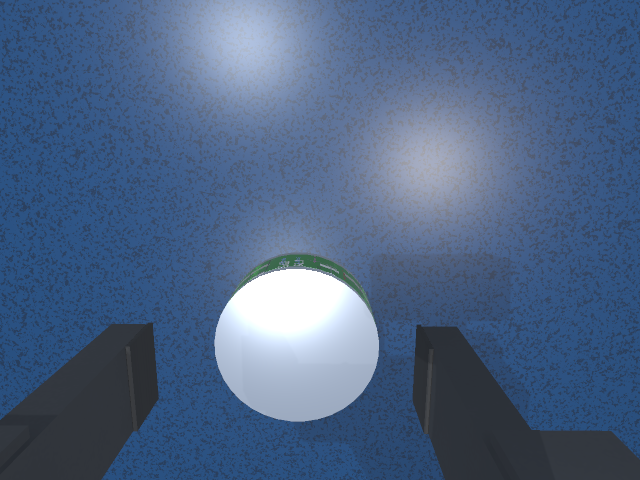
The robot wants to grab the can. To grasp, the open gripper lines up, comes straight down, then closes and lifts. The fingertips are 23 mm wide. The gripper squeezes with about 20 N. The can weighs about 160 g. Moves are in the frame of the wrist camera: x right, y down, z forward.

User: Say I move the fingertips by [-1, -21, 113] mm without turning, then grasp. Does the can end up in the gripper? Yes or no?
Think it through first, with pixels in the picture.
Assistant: Open fingertips: [233, 262] and [367, 263]
Their height above the table: 22 mm
Way in: clear.
The fingers overlap it by 13 mm from their tips.
They meet a corner or a slope.
That's too steep for friction to hold.
Answer: No
